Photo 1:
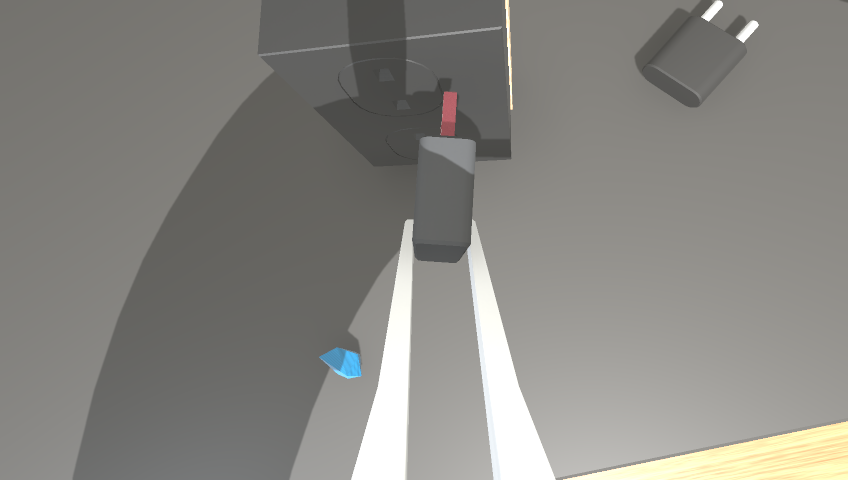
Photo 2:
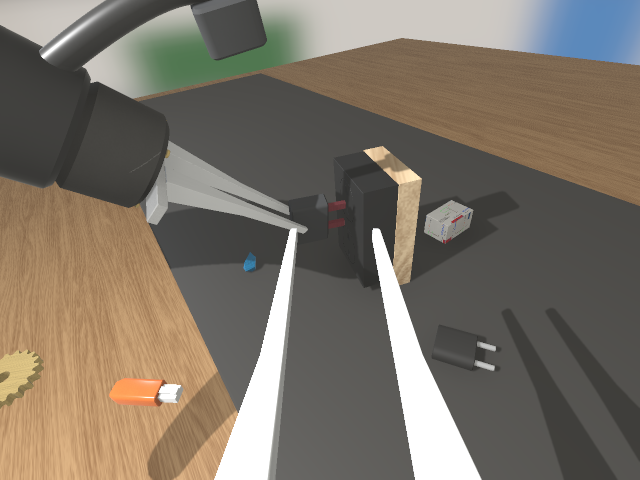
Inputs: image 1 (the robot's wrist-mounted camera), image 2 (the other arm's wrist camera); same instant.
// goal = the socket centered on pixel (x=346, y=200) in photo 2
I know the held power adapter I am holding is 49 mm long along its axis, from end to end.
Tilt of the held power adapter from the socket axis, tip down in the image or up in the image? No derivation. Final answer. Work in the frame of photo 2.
down

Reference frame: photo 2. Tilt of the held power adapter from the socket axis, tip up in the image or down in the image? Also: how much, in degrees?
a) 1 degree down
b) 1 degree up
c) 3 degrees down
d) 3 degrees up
c

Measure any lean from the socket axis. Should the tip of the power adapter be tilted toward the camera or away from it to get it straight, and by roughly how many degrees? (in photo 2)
Away from the camera, 2°

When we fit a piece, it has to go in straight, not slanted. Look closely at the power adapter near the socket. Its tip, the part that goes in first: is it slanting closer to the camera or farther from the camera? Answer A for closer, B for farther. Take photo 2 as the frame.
A

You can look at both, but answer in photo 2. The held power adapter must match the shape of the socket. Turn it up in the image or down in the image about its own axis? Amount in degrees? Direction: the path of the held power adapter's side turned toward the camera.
up, 12 degrees

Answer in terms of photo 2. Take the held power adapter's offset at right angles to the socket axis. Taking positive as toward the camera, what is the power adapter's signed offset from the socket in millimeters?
+16.5 mm

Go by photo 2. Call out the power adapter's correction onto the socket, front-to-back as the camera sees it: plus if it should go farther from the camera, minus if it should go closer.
+16.5 mm

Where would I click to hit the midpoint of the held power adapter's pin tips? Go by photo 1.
x=448, y=111

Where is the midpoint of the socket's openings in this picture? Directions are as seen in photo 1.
x=393, y=91

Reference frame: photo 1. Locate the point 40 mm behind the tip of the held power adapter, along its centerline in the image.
x=440, y=228

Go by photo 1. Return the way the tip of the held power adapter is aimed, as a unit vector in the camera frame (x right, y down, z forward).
[0.07, -0.99, 0.16]

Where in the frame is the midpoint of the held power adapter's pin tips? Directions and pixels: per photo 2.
x=344, y=213

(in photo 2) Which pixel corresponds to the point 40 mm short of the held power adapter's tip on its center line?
x=301, y=221

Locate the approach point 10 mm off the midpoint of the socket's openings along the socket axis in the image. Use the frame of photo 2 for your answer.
x=336, y=203

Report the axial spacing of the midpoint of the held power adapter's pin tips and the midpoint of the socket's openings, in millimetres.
9.3 mm

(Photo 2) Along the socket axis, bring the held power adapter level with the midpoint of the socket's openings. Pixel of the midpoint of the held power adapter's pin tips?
x=354, y=210

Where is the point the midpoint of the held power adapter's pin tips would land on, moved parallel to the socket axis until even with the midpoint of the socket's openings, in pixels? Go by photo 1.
x=448, y=85
